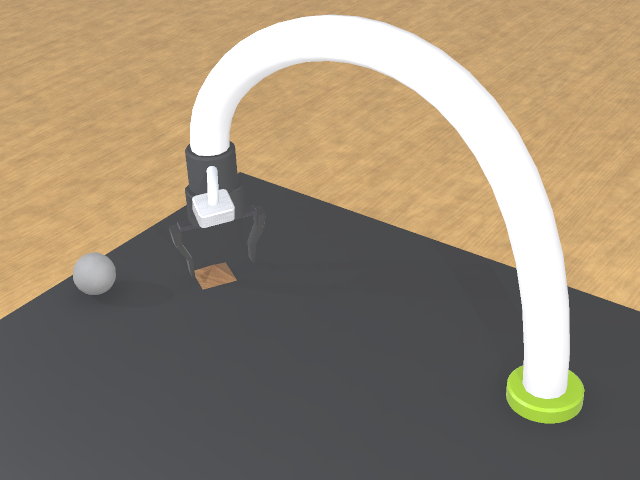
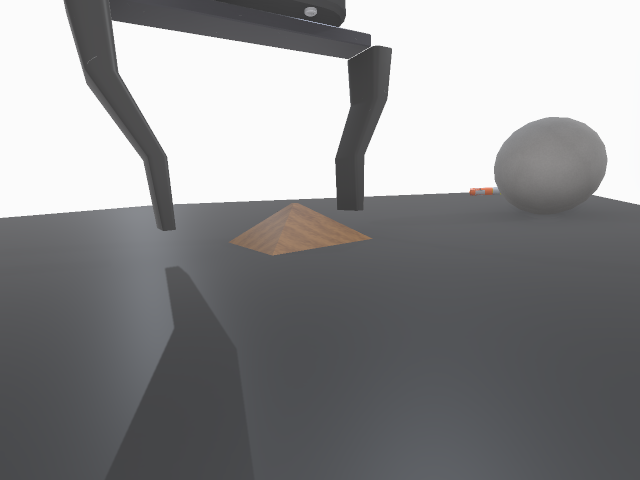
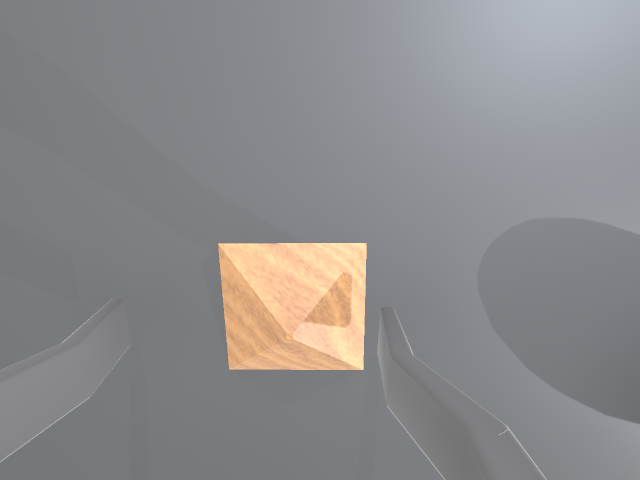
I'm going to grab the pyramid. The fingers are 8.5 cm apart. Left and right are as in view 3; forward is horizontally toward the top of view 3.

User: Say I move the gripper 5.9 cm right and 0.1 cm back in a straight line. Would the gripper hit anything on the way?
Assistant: Yes.
